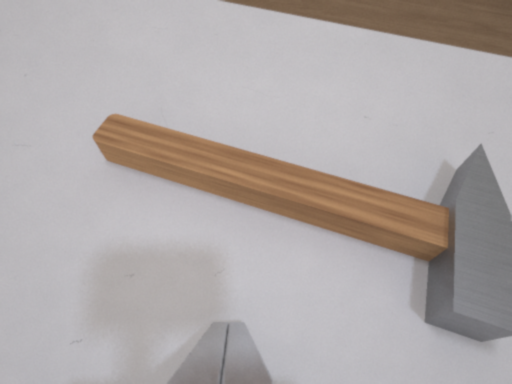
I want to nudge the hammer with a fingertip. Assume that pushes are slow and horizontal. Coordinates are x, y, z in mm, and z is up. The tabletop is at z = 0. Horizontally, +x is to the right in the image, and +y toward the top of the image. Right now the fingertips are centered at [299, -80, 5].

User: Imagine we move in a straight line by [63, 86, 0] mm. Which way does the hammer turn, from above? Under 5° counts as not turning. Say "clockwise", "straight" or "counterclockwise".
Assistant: clockwise

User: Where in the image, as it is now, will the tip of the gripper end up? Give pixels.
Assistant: [343, 168]

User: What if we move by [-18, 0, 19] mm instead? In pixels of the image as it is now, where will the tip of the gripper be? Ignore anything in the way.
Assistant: [180, 319]

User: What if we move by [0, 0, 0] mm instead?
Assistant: [228, 327]

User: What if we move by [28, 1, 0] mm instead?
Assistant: [293, 324]
